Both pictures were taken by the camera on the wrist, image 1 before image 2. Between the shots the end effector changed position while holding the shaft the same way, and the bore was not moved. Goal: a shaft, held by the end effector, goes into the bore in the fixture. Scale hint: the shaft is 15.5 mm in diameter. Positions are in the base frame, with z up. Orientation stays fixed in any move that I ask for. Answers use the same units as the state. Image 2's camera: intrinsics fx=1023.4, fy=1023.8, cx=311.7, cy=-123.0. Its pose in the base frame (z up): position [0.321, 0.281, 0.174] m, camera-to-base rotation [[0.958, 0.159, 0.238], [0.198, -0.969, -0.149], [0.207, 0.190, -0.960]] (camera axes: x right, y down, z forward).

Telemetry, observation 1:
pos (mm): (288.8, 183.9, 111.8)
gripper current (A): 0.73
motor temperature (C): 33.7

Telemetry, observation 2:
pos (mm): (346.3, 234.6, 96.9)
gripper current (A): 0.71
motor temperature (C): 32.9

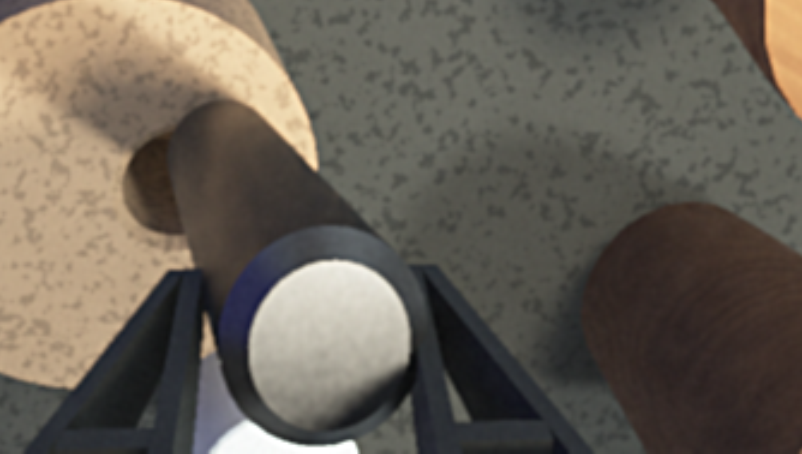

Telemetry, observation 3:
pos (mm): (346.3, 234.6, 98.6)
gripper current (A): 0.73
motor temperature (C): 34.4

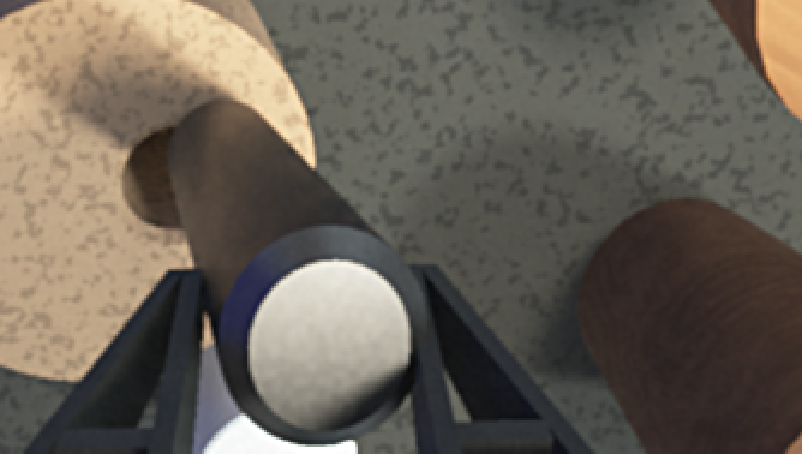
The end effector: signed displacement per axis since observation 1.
(57.5, 50.7, -13.2)

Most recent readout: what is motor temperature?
34.4 C

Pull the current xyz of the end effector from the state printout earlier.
(346.3, 234.6, 98.6)

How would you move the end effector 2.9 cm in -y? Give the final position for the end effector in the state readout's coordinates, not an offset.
(346.3, 205.6, 98.6)
